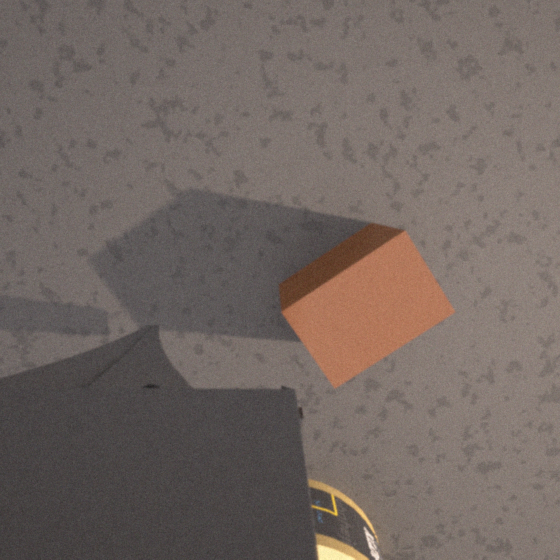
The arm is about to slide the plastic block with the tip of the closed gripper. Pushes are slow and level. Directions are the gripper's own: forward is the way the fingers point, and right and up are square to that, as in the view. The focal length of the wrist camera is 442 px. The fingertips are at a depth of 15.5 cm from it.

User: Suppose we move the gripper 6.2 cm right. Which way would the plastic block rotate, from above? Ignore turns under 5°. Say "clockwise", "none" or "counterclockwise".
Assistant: counterclockwise

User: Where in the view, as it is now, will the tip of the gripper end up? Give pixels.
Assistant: (329, 338)
